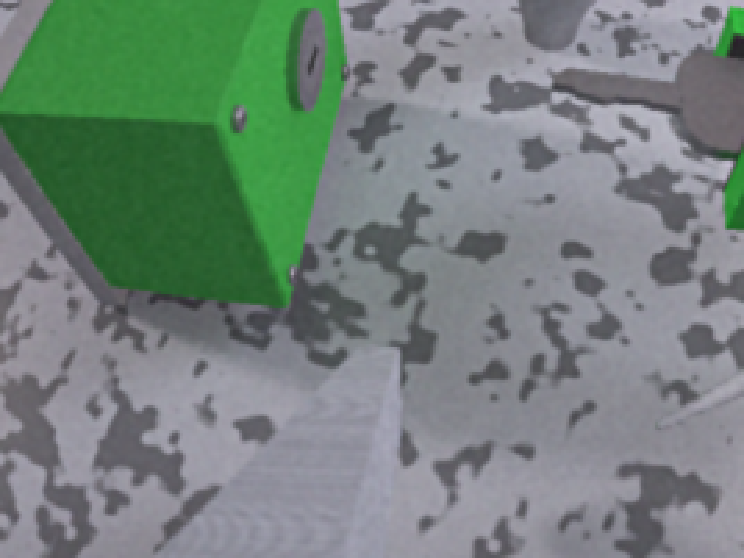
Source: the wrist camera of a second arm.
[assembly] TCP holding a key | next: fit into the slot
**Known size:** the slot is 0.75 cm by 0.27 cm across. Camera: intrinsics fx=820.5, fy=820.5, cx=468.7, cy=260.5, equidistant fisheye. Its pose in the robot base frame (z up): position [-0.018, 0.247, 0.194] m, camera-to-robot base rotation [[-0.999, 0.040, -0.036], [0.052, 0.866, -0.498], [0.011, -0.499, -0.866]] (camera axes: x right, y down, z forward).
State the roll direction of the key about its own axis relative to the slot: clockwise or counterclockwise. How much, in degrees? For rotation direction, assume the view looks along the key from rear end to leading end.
Can't tell exactly from this view: somewhere between 25.0° clockwise and 10.0° counterclockwise. I'd look again from closer, or from another side.
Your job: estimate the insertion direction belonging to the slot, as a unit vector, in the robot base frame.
[0.99, -0.16, 0.00]
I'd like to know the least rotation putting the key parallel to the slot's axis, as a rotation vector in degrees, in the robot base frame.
[1, 4, -3]
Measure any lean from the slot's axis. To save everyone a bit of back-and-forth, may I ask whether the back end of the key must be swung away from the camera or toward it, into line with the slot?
Toward
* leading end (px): (552, 83)
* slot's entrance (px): (312, 60)
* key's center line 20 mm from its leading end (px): (651, 95)
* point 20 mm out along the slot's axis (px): (410, 67)
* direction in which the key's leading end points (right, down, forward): [-0.99, -0.10, -0.04]
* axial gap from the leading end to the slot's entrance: 48.0 mm
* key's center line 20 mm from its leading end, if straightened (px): (653, 94)
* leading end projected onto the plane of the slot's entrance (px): (311, 63)
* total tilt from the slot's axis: 5.0°
